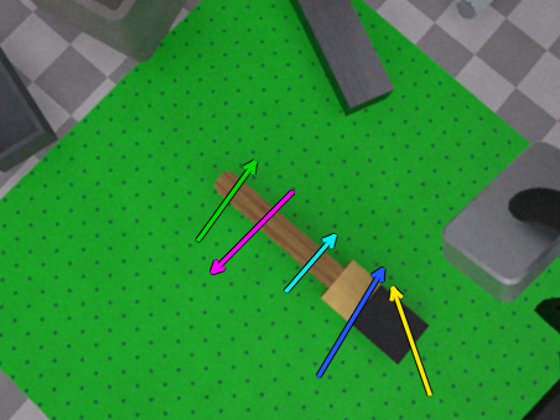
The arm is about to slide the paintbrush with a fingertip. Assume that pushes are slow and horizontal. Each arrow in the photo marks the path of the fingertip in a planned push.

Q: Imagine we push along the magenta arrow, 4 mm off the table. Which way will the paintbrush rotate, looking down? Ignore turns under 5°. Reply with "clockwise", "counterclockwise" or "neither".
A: counterclockwise
